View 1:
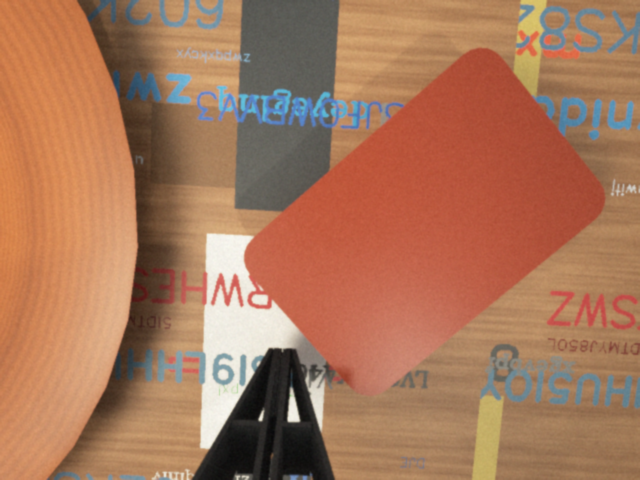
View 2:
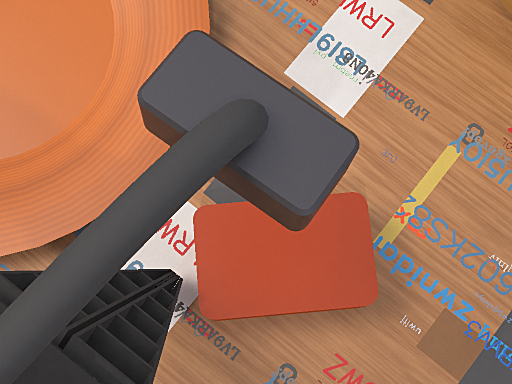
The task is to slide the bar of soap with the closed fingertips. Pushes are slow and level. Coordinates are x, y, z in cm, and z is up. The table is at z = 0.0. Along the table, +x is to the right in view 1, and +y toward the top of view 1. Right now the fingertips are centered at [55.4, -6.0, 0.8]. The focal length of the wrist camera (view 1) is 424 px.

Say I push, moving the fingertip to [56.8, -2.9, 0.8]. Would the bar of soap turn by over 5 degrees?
Yes

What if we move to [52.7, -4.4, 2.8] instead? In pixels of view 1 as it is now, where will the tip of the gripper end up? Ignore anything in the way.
[175, 336]
